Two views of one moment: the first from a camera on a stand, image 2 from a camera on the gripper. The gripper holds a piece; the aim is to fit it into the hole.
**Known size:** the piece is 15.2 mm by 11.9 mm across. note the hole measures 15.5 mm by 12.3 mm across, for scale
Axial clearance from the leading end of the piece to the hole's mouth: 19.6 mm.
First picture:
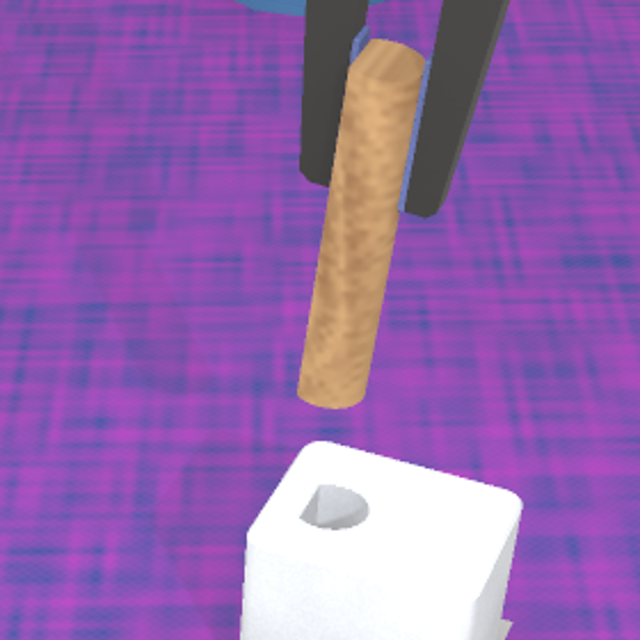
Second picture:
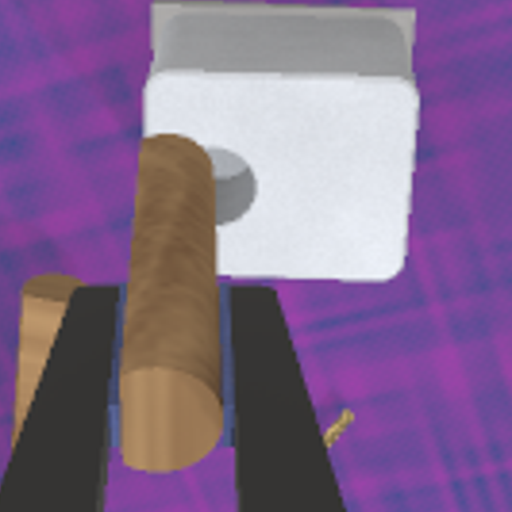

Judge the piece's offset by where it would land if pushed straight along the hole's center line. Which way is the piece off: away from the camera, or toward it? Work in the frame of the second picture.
toward
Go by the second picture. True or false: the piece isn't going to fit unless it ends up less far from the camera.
False
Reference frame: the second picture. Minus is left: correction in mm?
8.0 mm
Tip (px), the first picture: (327, 385)
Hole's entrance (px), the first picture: (330, 505)
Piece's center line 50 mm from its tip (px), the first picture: (368, 150)
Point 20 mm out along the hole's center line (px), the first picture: (339, 419)
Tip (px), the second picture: (167, 175)
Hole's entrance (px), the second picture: (212, 187)
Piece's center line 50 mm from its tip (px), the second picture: (161, 343)
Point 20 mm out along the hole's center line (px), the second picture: (206, 238)
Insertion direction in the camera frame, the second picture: [0.07, -0.47, 0.88]
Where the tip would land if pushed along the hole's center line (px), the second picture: (177, 130)
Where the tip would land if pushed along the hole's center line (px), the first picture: (319, 468)
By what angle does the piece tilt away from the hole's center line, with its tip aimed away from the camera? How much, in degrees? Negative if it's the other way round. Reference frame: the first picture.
2
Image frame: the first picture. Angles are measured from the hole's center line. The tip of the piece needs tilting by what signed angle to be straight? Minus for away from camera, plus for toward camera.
+2°
